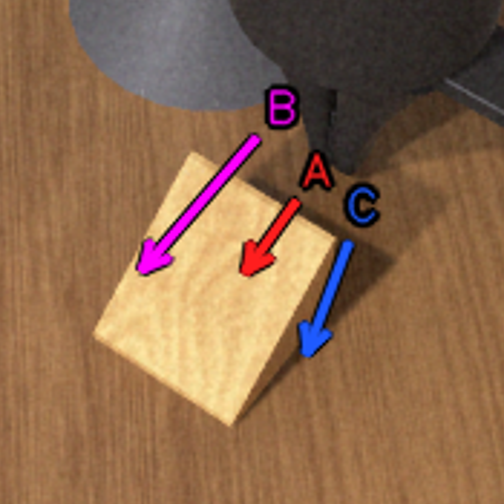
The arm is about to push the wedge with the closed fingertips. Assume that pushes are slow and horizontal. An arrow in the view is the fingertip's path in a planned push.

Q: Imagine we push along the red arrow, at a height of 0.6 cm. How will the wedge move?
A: It slides along with almost no turn.
